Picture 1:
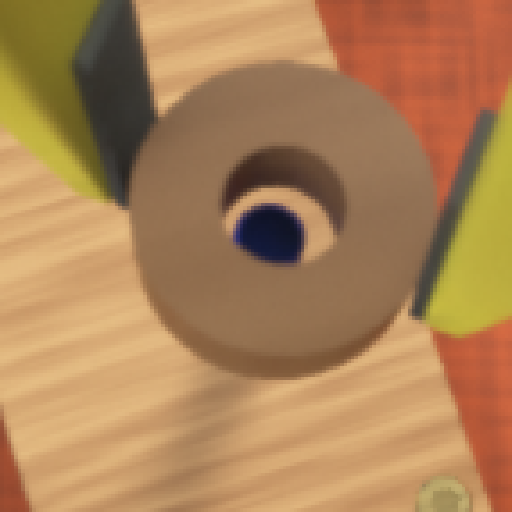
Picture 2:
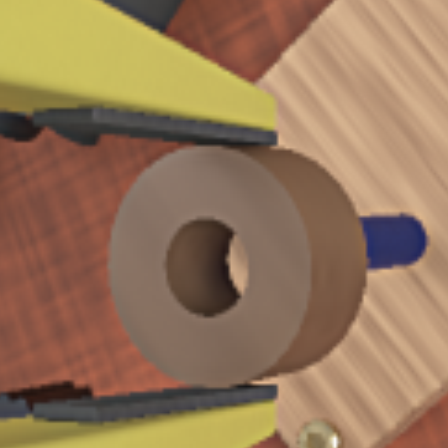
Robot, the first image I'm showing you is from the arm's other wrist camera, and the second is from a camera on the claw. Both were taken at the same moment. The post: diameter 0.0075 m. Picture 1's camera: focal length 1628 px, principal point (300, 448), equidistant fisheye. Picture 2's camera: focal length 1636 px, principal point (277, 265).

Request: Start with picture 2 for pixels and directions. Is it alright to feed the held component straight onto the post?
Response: Yes. It's lined up and straight, so push it straight on.
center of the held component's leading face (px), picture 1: (276, 242)
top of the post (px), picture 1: (269, 235)
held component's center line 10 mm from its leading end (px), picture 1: (281, 216)
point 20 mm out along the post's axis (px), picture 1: (279, 179)
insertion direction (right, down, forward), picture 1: [-0.06, 0.12, 0.99]
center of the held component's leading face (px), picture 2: (267, 260)
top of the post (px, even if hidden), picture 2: (287, 251)
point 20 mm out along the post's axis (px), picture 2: (200, 259)
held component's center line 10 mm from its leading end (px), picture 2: (224, 265)
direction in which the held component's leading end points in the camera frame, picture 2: [0.51, -0.06, 0.86]
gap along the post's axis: 3.0 mm
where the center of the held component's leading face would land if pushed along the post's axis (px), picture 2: (279, 259)
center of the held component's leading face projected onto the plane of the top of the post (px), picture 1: (275, 249)
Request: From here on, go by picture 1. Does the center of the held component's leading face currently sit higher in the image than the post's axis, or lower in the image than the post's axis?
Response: lower
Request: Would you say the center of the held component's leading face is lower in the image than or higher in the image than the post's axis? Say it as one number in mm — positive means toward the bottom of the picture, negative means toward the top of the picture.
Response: 1.5
